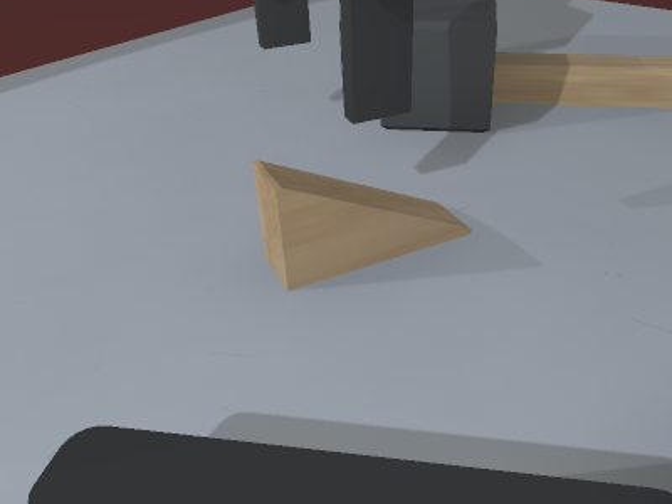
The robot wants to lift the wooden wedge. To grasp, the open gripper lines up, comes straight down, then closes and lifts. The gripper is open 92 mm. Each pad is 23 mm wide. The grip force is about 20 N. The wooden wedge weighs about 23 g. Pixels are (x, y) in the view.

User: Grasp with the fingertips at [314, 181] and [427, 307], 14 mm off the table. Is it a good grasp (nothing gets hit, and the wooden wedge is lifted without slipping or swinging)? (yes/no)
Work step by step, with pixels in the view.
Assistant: Way in: clear.
The fingers overlap it by 18 mm from their tips.
Width at the pads: 22 mm
Once gripped, the pads press on it head-on.
Weight: about 23 g
Center of mass: [341, 222], 2 mm horizontally from the middle of where it's gripped
The pads can hold that.
Answer: yes
